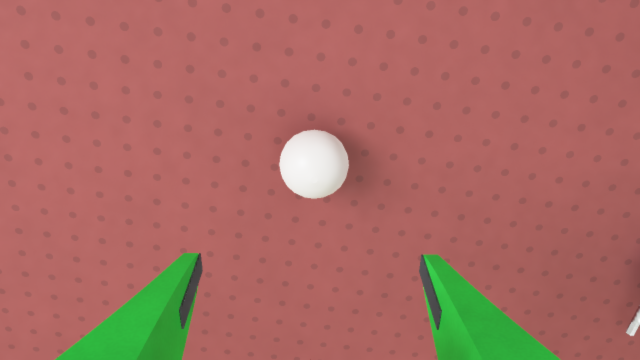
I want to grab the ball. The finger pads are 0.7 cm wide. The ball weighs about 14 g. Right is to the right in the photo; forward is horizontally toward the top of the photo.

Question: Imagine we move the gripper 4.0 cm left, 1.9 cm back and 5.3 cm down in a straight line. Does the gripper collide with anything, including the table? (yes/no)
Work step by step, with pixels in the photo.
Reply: Path of the gripper's tip: (311, 262) to (223, 225)
Height above the table: 11.5 cm to 6.2 cm
Nothing is in the way.
Answer: no
